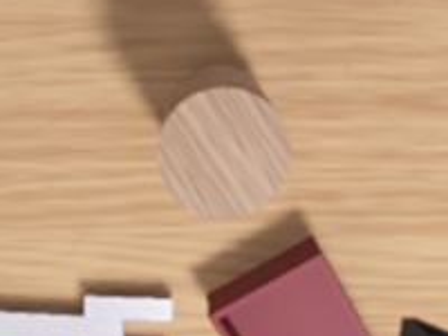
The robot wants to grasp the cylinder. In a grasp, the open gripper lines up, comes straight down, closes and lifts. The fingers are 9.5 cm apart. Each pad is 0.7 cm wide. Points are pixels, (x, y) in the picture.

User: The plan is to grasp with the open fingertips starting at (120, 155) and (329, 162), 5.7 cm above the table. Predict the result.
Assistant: It's held firmly, and lifts cleanly.
